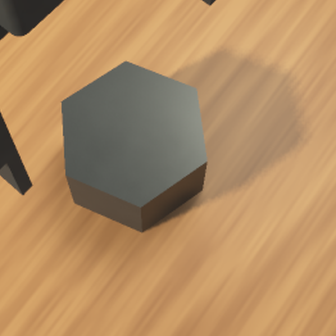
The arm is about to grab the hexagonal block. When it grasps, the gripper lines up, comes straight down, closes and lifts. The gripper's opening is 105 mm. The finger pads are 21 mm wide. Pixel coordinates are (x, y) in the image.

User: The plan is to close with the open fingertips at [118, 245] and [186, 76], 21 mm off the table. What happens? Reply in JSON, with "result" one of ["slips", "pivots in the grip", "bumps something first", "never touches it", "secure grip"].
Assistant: {"result": "secure grip"}
